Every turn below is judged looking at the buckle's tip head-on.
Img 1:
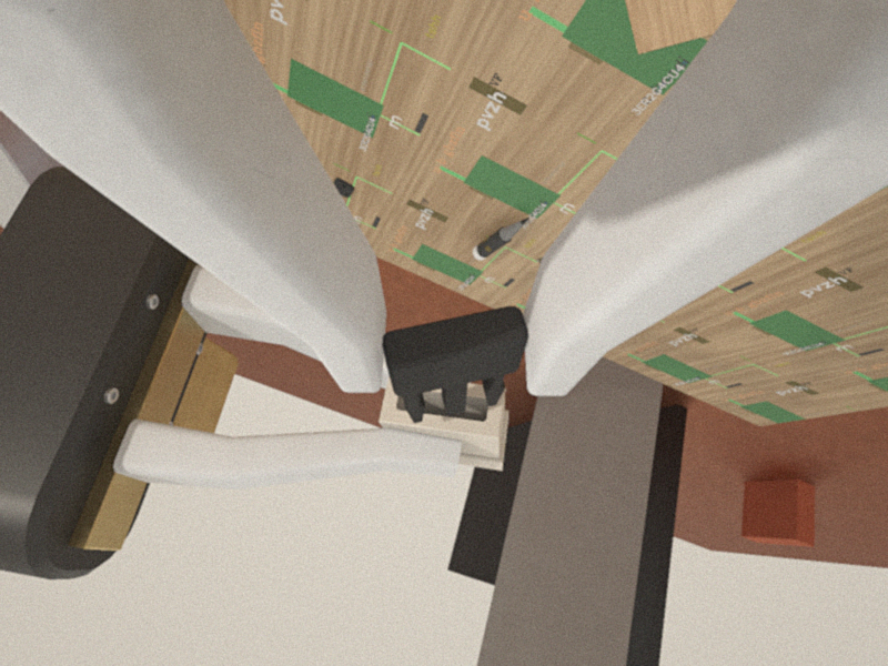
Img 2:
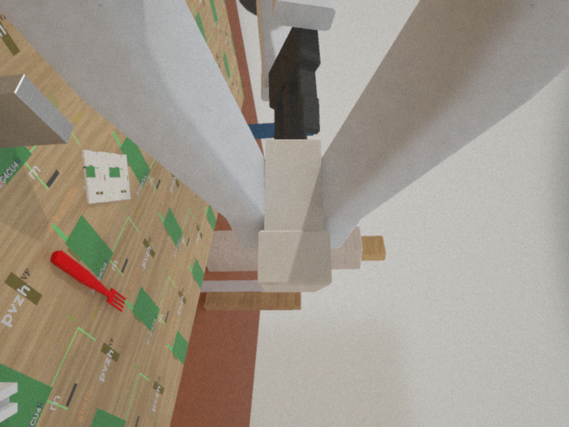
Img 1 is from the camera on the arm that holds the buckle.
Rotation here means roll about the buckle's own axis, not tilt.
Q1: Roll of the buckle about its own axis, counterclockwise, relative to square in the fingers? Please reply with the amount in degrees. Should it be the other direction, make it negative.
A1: -14

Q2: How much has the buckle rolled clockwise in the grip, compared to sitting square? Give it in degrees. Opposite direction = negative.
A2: 14

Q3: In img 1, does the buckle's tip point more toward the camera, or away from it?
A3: away

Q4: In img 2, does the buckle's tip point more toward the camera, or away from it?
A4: toward
